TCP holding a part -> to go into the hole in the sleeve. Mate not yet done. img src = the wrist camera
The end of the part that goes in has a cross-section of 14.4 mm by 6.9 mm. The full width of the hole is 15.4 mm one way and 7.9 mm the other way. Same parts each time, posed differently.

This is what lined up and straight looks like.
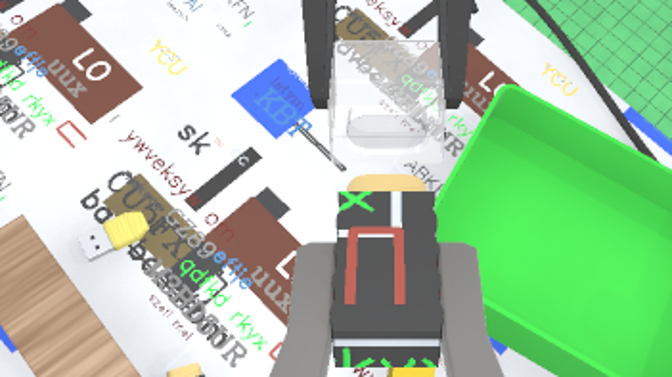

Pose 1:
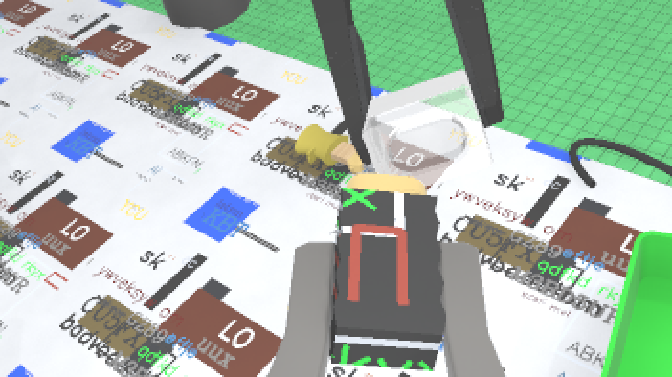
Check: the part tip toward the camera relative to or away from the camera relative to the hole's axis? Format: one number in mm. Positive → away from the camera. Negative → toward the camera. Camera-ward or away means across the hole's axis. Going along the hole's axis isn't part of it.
3.6
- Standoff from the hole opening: 12.8 mm

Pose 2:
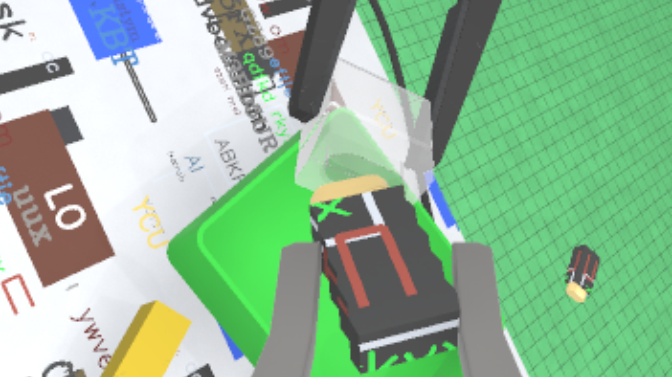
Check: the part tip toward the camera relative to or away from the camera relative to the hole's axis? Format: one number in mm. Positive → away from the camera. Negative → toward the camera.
-1.3
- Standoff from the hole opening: 4.8 mm

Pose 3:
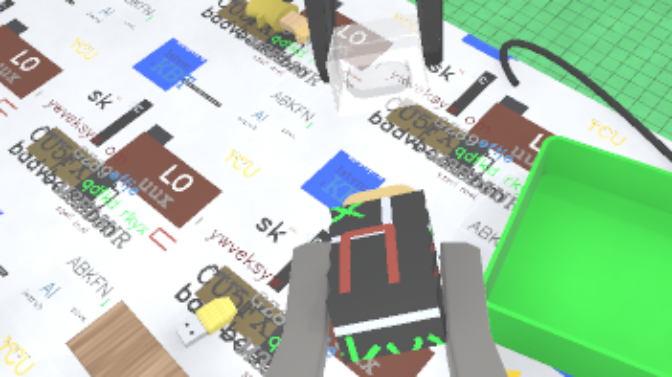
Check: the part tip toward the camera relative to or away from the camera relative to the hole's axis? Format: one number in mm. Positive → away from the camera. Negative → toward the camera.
1.1
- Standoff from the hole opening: 50.2 mm

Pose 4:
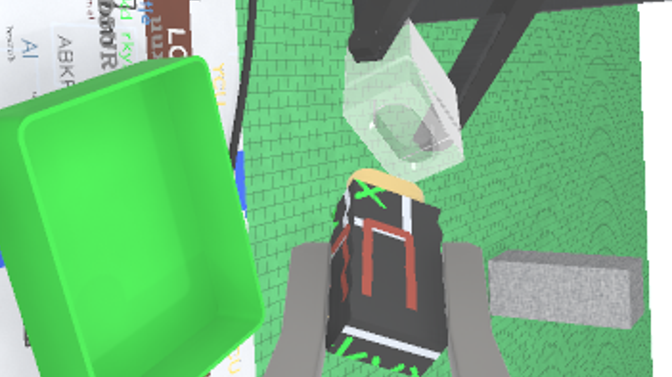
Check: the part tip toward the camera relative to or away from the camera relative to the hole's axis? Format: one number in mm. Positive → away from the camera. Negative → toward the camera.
2.0
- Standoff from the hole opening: 11.8 mm

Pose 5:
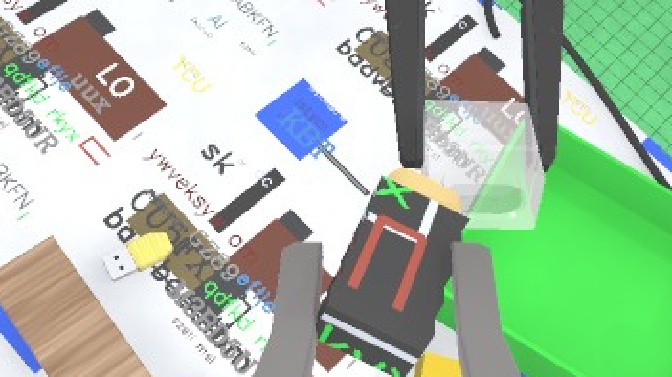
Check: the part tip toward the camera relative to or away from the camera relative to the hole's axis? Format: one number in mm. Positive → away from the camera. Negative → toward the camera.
-11.6
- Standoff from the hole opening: 7.9 mm

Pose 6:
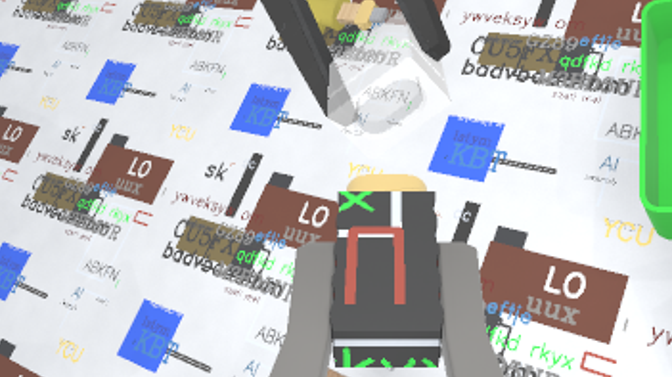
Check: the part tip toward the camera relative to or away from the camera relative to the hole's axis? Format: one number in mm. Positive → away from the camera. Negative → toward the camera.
-0.5
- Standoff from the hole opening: 27.6 mm

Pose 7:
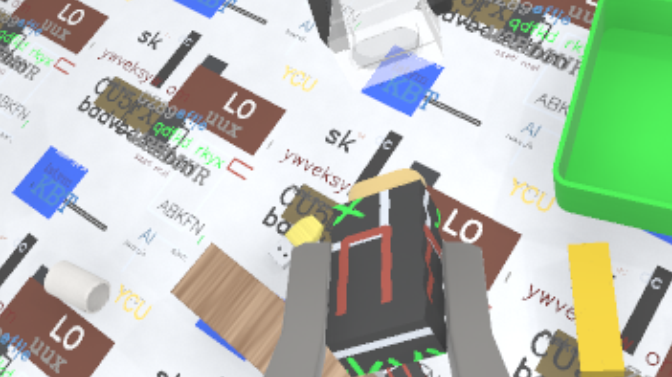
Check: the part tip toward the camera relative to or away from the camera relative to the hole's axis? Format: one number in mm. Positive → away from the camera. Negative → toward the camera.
-0.1
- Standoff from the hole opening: 43.9 mm
